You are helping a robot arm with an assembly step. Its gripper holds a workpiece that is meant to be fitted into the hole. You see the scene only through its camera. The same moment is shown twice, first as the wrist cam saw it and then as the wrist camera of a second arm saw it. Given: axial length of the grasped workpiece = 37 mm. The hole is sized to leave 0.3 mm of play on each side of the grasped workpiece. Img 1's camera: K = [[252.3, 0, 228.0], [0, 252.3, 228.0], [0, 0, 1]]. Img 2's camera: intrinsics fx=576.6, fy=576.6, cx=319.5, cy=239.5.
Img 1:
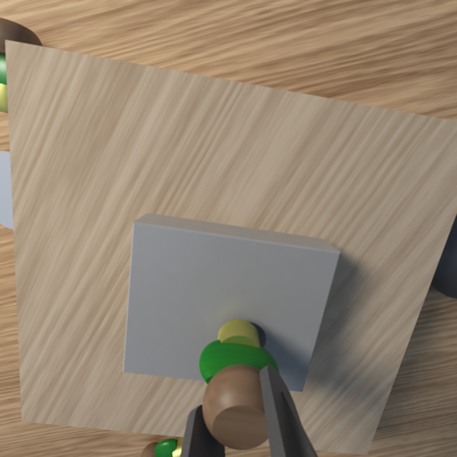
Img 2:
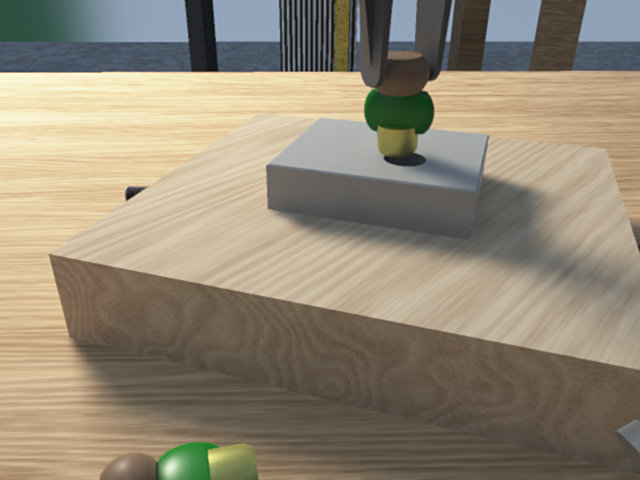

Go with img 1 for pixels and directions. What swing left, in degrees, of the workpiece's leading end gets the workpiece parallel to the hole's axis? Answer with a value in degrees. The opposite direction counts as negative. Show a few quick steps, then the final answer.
Leading end at (238, 333)
30 mm back along its center line: (240, 404)
If it were straight, that would be at (244, 402)
The difference has a component of 3.6 px left
At about 3.55 px/mm, that's 3.6 / 3.55 = 1.0 mm
Its tail end leans asin(1.0 / 30) = 2° that way, so its leading end points right
=> 2
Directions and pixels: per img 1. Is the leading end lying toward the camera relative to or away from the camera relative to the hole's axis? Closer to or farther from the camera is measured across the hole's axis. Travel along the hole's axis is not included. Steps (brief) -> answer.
Img 1: leading end at (238, 333), hole at (246, 339)
Img 2: leading end at (396, 151), hole at (404, 158)
Let g be the gap along the axis, d the offset away from img 1's camera, and s the offset to the right in img 1
s ≈ -2.9 mm
In img 1 it looks -2.5 mm out along the axis: 0.61 g + 0.79 d + 0.02 s = -2.5
In img 2 it looks 2.8 mm out along the axis: 0.94 g - 0.34 d + 0.04 s = 2.8
Solving: g = 1.6 mm, d = -4.3 mm
=> toward
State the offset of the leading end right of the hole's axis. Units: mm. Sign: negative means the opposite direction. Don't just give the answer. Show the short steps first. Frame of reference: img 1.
Leading end at (238, 333), hole at (246, 339)
Gap along the axis ≈ 1.5 mm
Pushed straight in, it lands at (237, 331)
Its miss has a component of 7.2 px left
Scale that way ≈ 2.47 px/mm
Offset = 7.2 / 2.47 = 2.9 mm
=> -2.9
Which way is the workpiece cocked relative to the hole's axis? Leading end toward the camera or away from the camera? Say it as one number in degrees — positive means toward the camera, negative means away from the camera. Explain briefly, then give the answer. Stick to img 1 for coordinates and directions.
If it were straight, the workpiece would be seen about 36° from end-on
It's seen about 38° from end-on
Its tail end leans 38 - 36 = 2° away from the camera, so its leading end points toward the camera
=> 2
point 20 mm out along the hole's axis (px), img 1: (251, 380)
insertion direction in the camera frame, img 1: [-0.02, -0.24, 0.97]
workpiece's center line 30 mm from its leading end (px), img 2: (400, 73)
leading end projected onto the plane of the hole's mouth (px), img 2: (396, 154)
